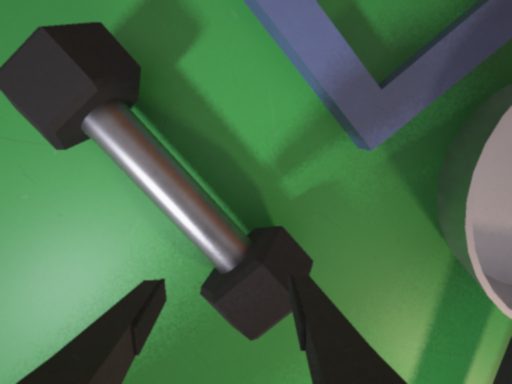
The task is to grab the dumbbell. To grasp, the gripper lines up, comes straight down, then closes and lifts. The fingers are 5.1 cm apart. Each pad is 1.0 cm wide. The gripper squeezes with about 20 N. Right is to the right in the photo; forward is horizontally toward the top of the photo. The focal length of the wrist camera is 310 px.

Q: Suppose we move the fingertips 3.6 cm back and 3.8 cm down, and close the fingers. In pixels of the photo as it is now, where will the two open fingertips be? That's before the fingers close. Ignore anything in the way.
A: (188, 314) and (280, 312)

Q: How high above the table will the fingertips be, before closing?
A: 2.9 cm

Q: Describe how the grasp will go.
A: It slips out as the fingers close.

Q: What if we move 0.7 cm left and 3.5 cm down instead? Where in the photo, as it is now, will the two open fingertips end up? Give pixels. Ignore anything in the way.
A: (171, 255) and (268, 252)

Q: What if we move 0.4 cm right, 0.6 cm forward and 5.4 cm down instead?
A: (197, 232) and (285, 230)

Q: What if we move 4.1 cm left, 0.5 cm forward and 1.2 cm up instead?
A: (47, 292) and (184, 288)

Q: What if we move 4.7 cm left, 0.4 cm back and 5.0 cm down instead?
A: (107, 252) and (197, 250)

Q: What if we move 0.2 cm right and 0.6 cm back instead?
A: (171, 301) and (293, 298)

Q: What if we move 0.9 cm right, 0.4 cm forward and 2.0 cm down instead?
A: (196, 259) and (303, 256)
